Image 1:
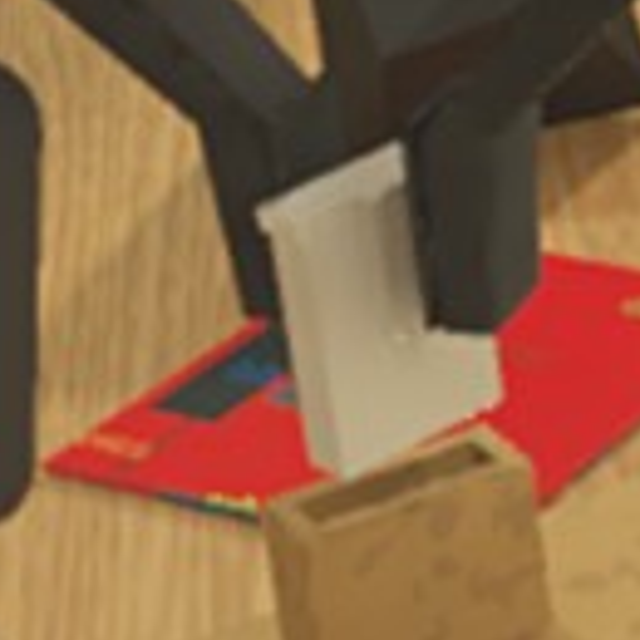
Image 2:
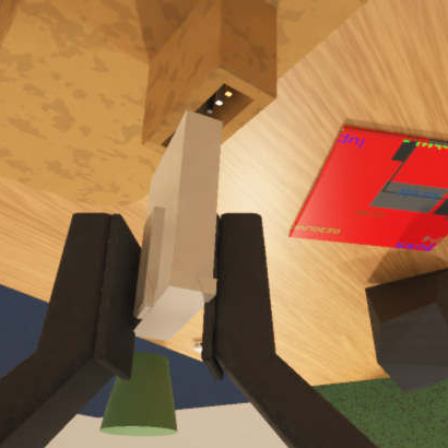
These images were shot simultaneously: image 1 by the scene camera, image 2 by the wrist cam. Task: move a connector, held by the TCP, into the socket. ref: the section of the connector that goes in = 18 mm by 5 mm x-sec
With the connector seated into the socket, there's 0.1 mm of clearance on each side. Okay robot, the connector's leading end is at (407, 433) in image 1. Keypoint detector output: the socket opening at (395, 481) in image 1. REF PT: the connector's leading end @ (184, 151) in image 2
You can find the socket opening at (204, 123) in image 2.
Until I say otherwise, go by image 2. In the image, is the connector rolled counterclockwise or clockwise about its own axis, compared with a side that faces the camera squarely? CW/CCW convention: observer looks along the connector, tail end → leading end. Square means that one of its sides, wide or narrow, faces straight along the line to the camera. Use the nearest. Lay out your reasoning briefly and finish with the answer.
Across its leading end, its midline runs from (167, 146) to (200, 156)
Square to the camera, that would run from (166, 148) to (201, 153)
So it's rolled about 14° clockwise
=> clockwise
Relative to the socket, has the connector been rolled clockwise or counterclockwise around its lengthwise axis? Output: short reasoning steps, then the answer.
Across its leading end, its midline runs from (167, 146) to (200, 156)
Matched to the socket, that would run from (168, 144) to (198, 158)
So it's rolled about 13° counterclockwise
=> counterclockwise
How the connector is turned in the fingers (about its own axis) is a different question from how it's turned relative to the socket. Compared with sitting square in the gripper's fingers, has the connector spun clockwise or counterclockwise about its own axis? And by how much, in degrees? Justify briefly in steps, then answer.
Across its leading end, its midline runs from (167, 146) to (200, 156)
Square in the fingers, that would run from (167, 151) to (201, 151)
So it's rolled about 28° clockwise
=> 28° clockwise
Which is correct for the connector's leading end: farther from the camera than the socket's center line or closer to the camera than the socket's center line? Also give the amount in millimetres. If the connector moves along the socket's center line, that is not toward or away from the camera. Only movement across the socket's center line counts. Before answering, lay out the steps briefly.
Image 2: leading end at (184, 151), socket at (204, 123)
Image 1: leading end at (407, 433), socket at (395, 481)
Let g be the gap along the axis, d the offset away from image 2's camera, and s the offset to the right in image 2
s ≈ -2.8 mm
In image 2 it looks 4.2 mm out along the axis: 0.79 g + 0.61 d + 0.01 s = 4.2
In image 1 it looks 1.8 mm across the axis (right is positive): 0.64 d - 0.77 s = 1.8
Solving: g = 5.8 mm, d = -0.6 mm
=> 0.6 mm closer
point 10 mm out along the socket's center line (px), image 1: (380, 383)
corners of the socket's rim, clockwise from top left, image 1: (291, 503), (471, 439), (497, 460), (315, 525)
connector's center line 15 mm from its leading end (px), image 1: (384, 284)
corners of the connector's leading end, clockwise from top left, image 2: (186, 108), (222, 119), (182, 186), (151, 178)
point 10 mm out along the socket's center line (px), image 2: (201, 180)
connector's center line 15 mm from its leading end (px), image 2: (175, 242)
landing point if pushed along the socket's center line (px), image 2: (186, 119)
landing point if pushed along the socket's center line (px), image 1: (416, 489)
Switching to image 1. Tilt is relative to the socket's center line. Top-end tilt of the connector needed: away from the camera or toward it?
The top end needs tilting 2° away from the camera.
